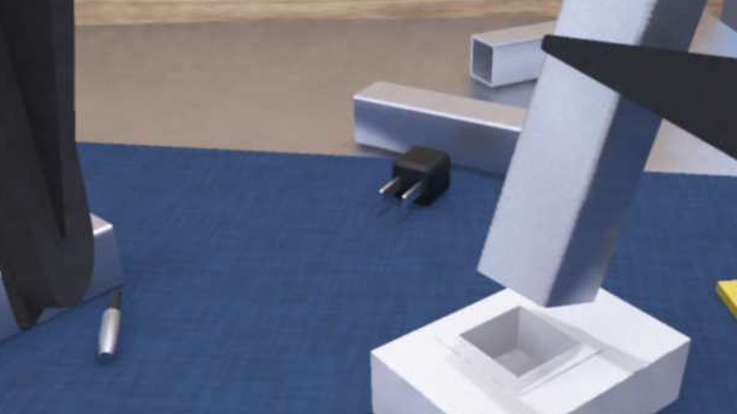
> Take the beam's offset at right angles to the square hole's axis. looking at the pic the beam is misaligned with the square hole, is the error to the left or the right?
to the right

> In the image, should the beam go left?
Yes

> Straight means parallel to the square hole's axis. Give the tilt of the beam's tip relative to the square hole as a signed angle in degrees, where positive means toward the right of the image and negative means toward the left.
-13°

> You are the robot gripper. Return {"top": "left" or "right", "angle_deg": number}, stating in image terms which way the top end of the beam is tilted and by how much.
{"top": "right", "angle_deg": 13}

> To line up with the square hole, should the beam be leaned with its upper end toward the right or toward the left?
Its upper end should be leaned toward the left.

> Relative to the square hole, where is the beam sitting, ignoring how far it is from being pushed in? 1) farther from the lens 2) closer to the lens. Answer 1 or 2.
2

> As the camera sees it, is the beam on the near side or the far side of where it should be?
the near side

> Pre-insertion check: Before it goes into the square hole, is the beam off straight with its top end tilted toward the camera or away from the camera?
Its top end is tilted 15° away from the camera.

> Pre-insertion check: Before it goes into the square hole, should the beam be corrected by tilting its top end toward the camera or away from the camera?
Its top end should be tilted 15° toward the camera.
